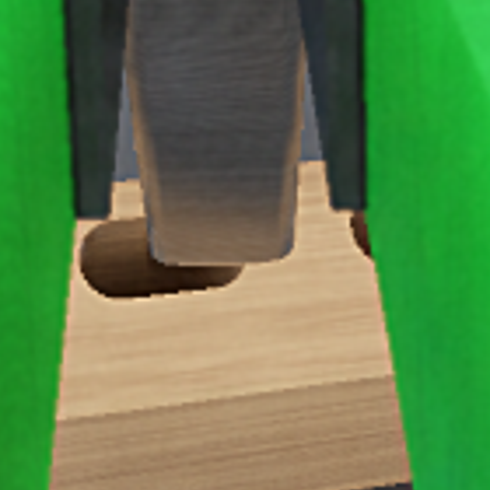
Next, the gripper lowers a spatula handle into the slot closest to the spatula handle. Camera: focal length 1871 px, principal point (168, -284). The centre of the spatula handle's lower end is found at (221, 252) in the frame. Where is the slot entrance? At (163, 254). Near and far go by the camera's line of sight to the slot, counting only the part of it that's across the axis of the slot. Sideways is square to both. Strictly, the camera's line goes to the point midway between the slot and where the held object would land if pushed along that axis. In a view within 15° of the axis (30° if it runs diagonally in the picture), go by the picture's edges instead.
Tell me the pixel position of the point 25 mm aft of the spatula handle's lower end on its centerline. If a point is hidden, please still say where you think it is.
(218, 168)

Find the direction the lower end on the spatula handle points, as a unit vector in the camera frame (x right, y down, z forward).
[0.04, 0.56, 0.83]

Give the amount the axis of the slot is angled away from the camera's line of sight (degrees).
23.6 degrees

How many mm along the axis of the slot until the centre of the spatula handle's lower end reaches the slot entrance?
21.1 mm

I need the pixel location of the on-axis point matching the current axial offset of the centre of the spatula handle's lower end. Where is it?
(197, 183)

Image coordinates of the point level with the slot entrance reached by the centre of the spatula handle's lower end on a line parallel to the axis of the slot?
(184, 319)

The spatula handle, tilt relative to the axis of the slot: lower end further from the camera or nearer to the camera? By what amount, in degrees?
further, 8.4 degrees

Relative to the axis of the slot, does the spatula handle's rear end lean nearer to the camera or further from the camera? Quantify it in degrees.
nearer, 8.4 degrees

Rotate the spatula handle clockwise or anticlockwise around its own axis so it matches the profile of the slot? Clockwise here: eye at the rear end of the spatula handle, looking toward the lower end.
anticlockwise

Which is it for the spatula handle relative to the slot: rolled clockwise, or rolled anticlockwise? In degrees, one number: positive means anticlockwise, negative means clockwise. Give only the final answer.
-9.4

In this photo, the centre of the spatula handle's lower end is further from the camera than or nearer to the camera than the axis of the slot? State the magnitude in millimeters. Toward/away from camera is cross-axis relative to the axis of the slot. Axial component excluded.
nearer, 5.8 mm

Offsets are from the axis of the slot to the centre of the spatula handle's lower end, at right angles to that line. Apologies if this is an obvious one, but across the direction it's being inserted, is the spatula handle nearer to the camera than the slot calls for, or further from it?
nearer

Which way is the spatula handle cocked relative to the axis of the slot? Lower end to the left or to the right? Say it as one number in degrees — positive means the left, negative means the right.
-9.8

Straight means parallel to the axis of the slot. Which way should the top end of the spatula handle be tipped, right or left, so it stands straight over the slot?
It should be tipped right.
